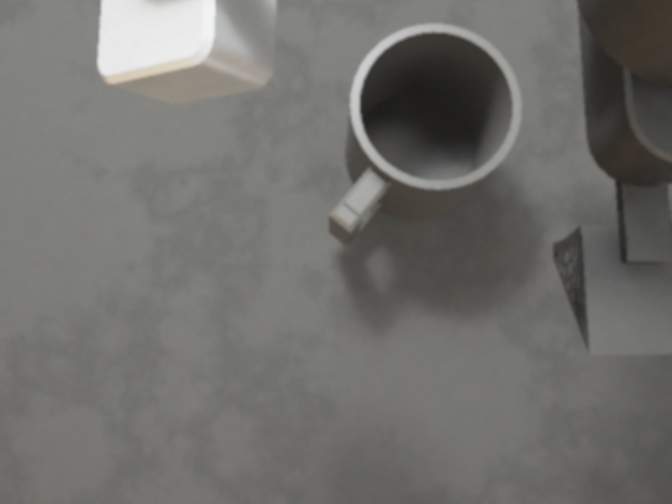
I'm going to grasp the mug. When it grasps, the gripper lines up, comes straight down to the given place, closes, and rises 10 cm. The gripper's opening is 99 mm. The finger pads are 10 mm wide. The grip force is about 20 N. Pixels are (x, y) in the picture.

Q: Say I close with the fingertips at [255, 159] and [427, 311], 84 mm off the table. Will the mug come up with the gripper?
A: No.
